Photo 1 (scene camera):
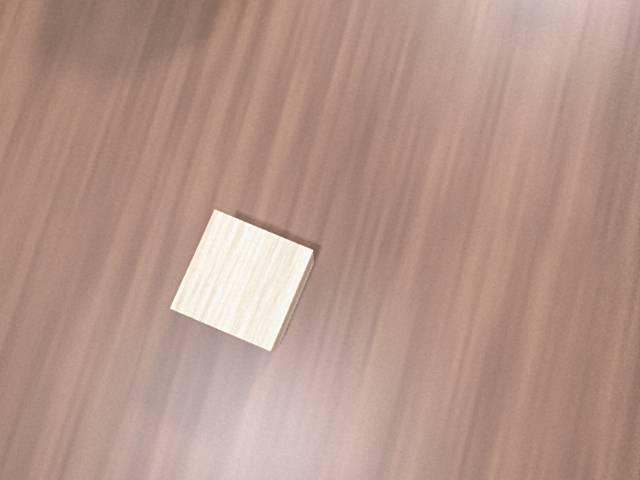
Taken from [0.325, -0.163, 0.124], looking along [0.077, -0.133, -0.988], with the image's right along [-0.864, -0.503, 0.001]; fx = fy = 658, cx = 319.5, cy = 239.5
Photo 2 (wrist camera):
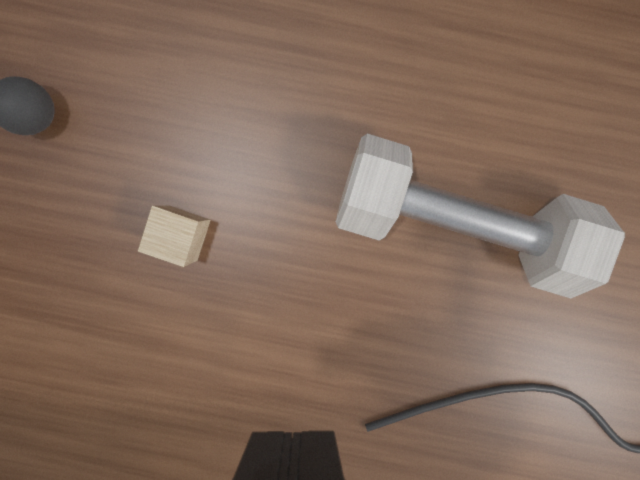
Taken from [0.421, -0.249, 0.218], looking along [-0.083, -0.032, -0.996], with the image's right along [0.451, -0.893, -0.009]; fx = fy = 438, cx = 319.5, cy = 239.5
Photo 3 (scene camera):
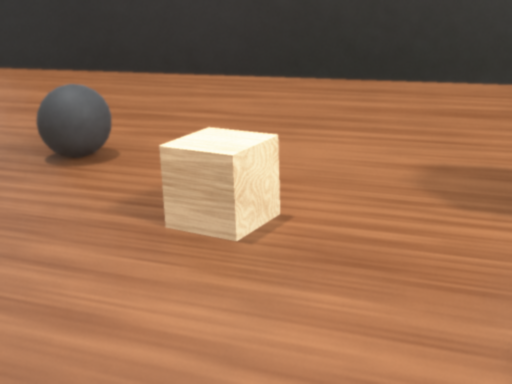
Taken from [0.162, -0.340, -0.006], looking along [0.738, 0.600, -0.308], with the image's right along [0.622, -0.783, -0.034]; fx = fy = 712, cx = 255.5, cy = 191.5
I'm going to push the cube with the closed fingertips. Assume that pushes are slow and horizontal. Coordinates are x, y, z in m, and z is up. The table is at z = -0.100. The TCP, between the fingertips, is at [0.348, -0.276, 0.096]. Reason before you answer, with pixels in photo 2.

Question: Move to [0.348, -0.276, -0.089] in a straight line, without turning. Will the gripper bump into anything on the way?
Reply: Path of the gripper's tip: [294, 466] to [311, 310]
Height above the table: 0.196 m to 0.011 m
Nothing is in the way.
Answer: No.
